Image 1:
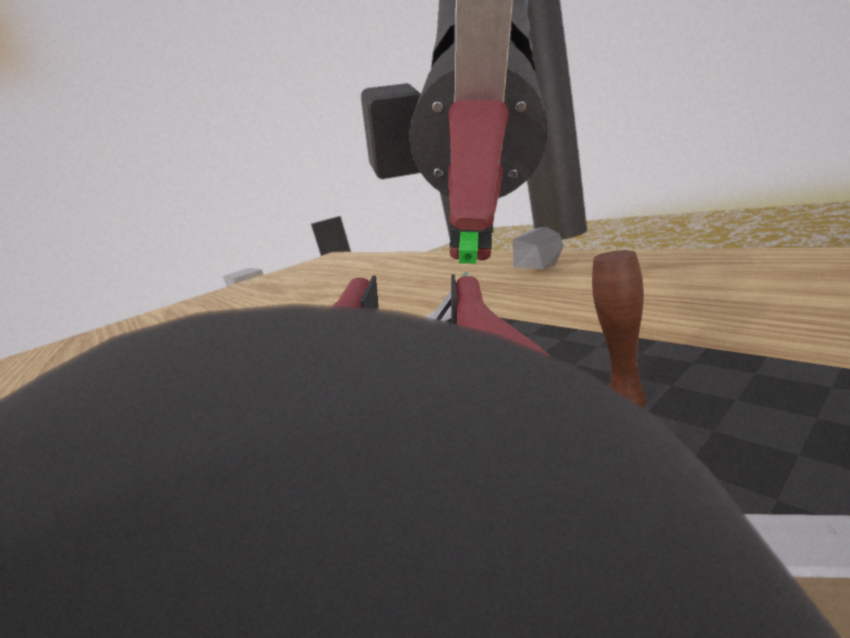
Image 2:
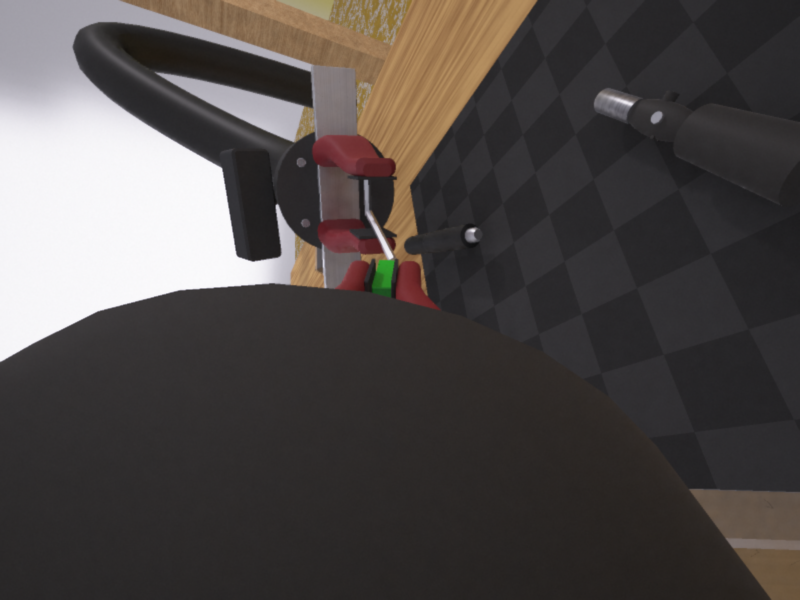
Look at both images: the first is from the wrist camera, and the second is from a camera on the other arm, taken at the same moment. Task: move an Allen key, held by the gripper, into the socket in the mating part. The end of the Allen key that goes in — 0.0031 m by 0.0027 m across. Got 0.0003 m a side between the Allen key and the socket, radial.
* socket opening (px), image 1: (467, 257)
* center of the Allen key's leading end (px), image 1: (466, 275)
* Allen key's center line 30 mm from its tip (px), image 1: (440, 312)
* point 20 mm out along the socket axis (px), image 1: (465, 295)
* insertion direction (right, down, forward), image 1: [0.11, -0.70, 0.70]
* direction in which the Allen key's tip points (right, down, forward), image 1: [0.33, -0.43, 0.84]
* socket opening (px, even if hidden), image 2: (388, 269)
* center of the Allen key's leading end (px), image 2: (393, 261)
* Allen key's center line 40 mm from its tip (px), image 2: (369, 215)
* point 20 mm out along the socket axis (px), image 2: (391, 251)
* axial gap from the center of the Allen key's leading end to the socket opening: 8.6 mm
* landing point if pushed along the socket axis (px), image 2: (391, 269)
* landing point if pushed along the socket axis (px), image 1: (467, 260)

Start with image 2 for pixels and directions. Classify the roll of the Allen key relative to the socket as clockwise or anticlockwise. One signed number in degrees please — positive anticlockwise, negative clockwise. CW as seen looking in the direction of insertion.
0

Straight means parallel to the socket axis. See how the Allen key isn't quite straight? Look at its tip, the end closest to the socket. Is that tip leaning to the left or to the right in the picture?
Right

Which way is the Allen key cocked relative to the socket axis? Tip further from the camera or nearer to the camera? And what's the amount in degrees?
further, 9 deg

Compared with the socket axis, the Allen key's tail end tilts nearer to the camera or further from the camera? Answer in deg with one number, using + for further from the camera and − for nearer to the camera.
-9

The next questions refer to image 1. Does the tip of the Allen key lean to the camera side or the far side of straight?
It leans to the far side, by 18°.

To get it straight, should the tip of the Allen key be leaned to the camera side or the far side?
Lean it 18° to the camera side.
